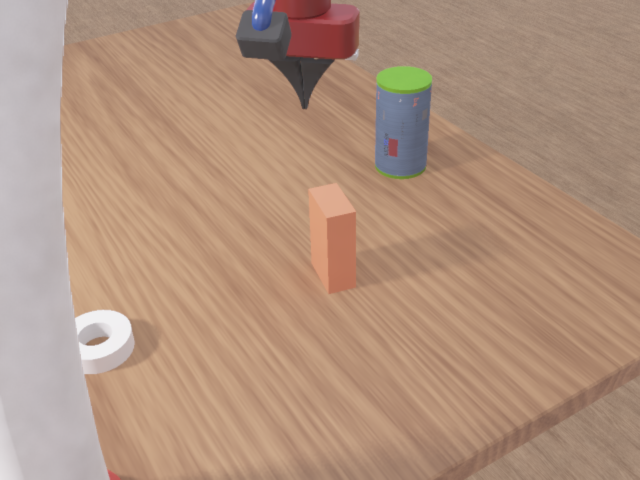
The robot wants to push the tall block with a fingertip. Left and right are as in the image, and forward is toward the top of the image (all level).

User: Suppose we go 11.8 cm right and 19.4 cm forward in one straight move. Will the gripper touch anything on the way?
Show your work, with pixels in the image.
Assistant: Path of the gripper's tip: (305, 108) to (409, 28)
Height above the table: 18.1 cm to 18.1 cm
Nothing is in the way.
Answer: No
